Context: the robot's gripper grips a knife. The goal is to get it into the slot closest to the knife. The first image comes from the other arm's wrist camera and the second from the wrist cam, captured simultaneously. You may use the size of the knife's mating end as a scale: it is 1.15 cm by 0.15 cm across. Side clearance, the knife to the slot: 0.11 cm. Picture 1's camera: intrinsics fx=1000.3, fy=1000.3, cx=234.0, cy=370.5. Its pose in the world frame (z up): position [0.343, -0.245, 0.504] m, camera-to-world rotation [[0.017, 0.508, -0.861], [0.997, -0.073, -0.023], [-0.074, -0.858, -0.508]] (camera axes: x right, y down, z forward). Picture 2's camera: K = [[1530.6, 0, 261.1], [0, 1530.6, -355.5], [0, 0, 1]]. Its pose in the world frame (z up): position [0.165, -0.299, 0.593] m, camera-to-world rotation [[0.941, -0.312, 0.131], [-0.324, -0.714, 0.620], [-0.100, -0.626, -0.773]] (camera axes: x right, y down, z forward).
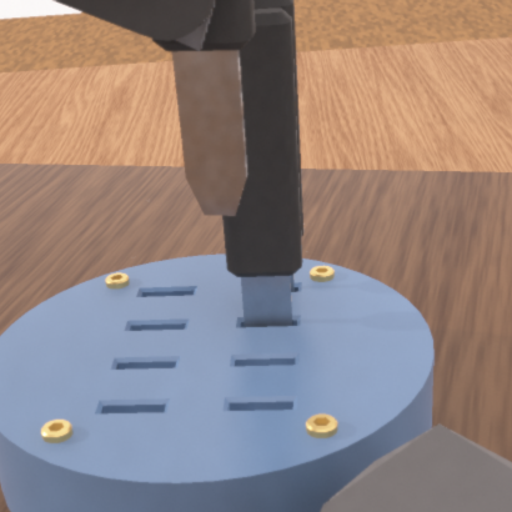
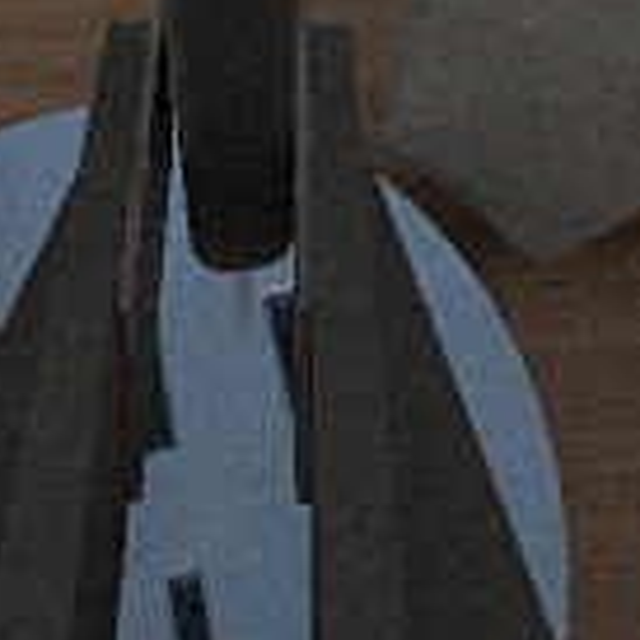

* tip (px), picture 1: x=220, y=214
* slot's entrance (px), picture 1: x=260, y=403
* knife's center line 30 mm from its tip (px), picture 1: x=206, y=60
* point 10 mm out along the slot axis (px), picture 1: x=257, y=362
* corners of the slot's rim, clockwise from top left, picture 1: x=228, y=399, x=293, y=397, x=292, y=407, x=227, y=408
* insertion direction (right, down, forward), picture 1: [0.07, 0.86, 0.51]
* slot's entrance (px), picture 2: x=291, y=346
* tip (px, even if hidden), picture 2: x=239, y=299
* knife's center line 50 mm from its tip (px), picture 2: x=228, y=81
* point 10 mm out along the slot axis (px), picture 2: x=284, y=323
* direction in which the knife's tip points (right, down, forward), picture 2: [0.01, 0.65, 0.76]
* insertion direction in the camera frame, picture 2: [0.10, 0.63, 0.77]
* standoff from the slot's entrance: 41.0 mm
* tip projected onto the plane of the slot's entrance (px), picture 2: x=277, y=399
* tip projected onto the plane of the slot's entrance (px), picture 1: x=235, y=395
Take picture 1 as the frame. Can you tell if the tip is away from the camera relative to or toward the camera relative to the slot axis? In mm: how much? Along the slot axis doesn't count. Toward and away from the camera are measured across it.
away, 3.7 mm
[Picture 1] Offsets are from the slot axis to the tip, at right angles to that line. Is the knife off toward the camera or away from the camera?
away from the camera
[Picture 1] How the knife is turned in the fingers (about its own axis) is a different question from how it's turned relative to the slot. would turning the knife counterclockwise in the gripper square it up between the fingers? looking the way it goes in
no
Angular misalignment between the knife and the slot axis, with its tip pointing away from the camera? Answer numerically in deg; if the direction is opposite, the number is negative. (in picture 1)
+6
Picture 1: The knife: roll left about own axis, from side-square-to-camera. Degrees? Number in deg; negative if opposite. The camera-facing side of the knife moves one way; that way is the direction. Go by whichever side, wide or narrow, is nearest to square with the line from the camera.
+12
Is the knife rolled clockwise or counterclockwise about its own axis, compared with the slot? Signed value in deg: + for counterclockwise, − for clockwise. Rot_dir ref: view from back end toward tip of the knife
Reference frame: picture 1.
-5
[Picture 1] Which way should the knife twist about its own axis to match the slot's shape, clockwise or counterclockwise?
counterclockwise
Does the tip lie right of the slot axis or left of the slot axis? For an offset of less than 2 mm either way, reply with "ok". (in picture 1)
left
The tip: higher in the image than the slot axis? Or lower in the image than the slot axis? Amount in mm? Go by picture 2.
lower, 6.0 mm
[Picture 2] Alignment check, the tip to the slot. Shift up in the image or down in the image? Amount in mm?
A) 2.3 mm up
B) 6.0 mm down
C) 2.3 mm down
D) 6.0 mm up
D
